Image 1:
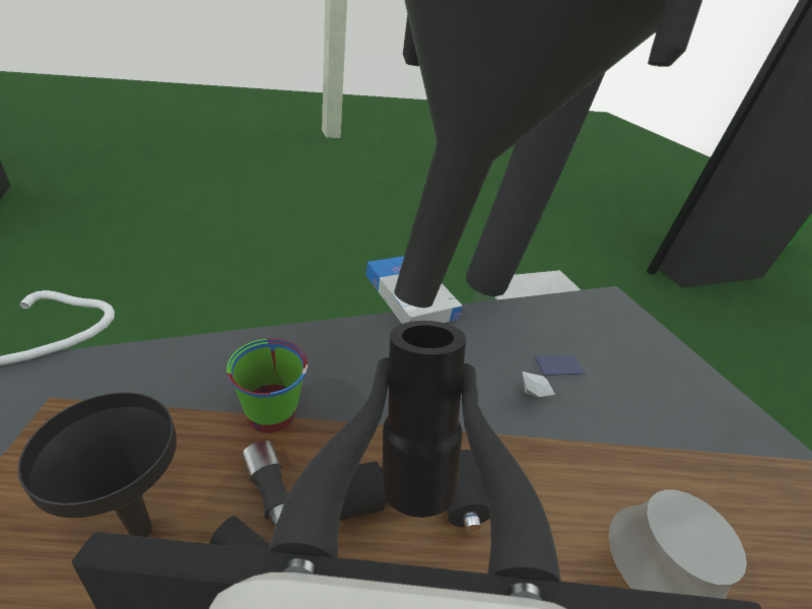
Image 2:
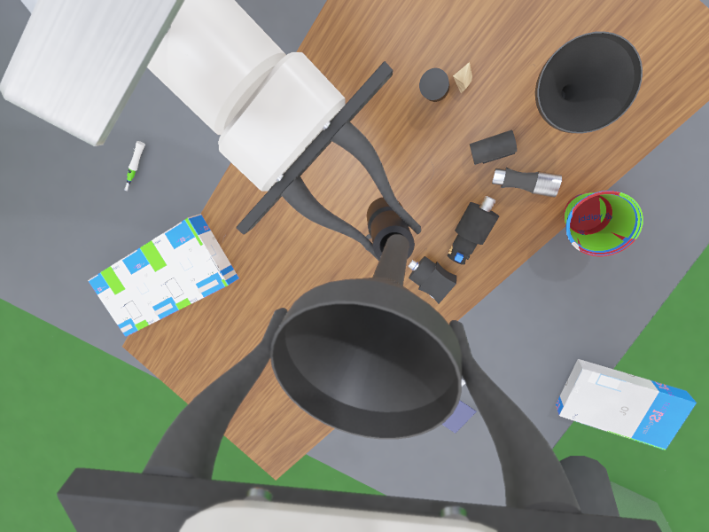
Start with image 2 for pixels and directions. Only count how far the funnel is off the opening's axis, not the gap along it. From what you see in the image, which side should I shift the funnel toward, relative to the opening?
The left
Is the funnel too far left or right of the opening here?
right
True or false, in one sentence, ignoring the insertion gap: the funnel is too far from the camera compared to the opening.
False, it is not too far from the camera.
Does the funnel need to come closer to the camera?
No.
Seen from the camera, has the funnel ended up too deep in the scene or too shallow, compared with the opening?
Too shallow
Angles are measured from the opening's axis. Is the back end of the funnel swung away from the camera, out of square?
Yes
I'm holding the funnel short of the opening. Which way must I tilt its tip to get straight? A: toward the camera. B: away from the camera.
B
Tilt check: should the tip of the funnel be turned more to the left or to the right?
left
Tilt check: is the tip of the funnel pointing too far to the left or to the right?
right
